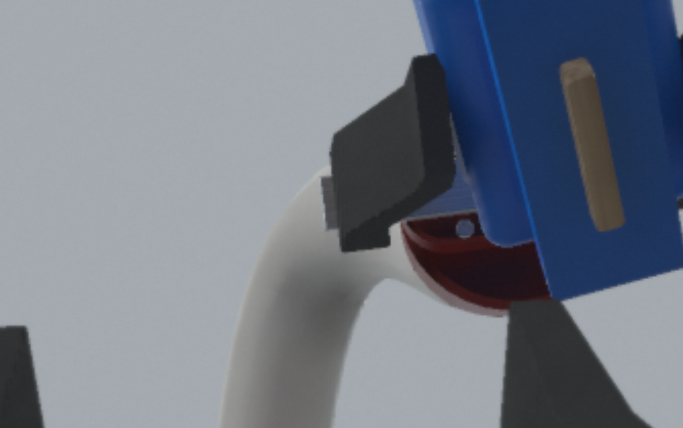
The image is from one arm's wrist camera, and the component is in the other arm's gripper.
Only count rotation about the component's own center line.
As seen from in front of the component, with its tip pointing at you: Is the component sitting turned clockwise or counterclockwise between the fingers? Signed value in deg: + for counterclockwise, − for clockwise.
9.8
